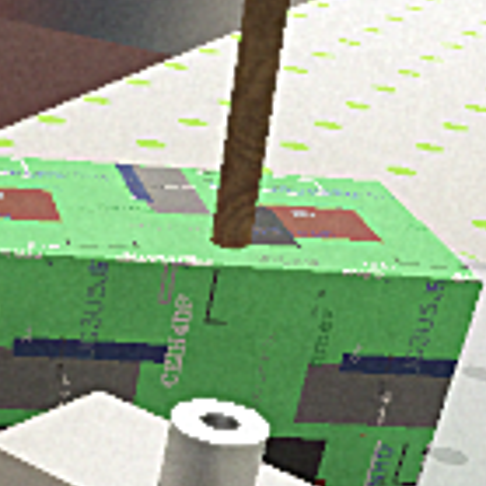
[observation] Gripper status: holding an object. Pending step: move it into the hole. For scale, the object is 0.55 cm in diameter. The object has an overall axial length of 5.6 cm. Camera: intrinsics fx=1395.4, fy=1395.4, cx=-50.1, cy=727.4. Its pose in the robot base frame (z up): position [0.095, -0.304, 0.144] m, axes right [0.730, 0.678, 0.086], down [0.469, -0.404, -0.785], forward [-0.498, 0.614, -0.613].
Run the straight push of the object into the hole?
No. Swing the object's upper end 3.2° right and 4.7° farther from the camera, pivoting on its leading end. Move the object 3.9 mm right and 1.0 mm farther from the camera. Then slide it straight in.
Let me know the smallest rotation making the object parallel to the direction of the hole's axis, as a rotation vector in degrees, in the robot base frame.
[-6, 0, 0]
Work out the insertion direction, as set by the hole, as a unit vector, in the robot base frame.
[0.00, 0.00, -1.00]
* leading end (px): (230, 241)
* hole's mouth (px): (220, 421)
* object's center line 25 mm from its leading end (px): (260, 43)
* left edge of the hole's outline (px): (199, 417)
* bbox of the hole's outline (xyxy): [199, 412, 240, 431]
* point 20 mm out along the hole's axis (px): (249, 289)
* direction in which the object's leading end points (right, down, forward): [-0.01, 0.75, 0.67]
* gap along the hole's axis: 26.3 mm
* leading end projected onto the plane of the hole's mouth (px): (193, 419)
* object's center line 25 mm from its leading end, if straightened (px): (272, 40)
